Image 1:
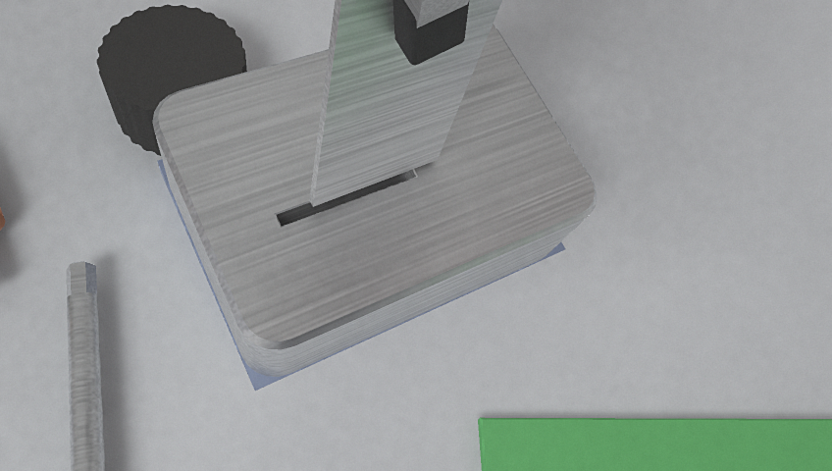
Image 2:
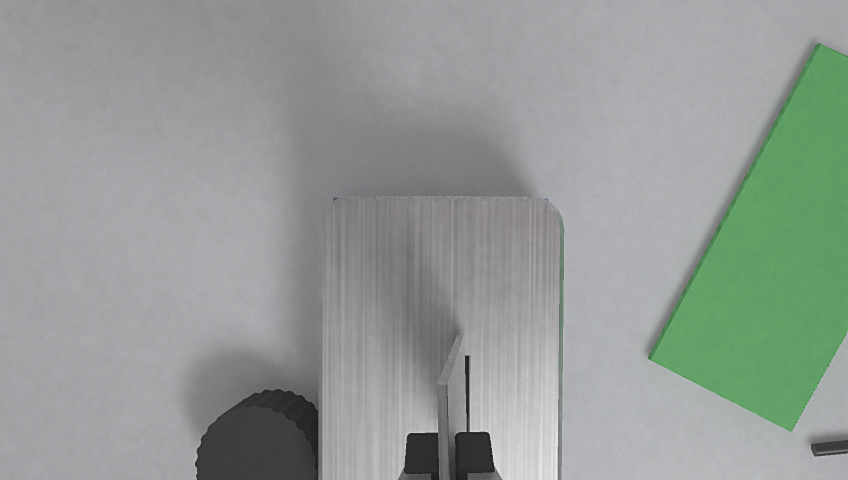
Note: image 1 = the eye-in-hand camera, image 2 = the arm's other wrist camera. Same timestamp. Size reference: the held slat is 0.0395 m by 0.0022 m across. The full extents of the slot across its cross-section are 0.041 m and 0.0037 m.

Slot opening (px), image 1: (348, 194)
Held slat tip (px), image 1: (375, 179)
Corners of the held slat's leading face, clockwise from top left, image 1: (309, 200), (433, 154), (437, 160), (312, 207)
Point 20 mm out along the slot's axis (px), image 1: (358, 158)
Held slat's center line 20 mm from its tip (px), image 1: (388, 136)
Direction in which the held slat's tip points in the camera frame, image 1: [-0.20, 0.47, 0.86]
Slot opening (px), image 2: (463, 418)
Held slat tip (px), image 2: (462, 395)
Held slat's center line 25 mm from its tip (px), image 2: (458, 415)
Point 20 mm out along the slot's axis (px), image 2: (465, 438)
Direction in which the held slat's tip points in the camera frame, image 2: [0.10, 0.01, 0.99]
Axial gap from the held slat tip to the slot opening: 2.4 mm
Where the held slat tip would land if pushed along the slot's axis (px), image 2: (462, 393)
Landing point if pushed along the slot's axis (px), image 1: (374, 183)

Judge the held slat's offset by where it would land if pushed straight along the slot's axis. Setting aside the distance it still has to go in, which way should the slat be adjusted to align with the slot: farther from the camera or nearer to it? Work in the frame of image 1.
Nearer

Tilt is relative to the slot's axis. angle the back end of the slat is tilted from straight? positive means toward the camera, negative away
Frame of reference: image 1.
-5°

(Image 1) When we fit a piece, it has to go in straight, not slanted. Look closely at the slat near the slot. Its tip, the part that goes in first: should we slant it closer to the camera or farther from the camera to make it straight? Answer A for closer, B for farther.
B

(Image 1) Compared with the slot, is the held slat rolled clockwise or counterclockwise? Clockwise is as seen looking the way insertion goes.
Counterclockwise

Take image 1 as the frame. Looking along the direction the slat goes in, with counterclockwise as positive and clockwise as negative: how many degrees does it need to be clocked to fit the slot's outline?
-2°

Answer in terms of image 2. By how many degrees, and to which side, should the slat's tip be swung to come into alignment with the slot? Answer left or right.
4 degrees, left

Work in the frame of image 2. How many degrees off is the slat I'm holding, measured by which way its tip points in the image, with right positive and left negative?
4°
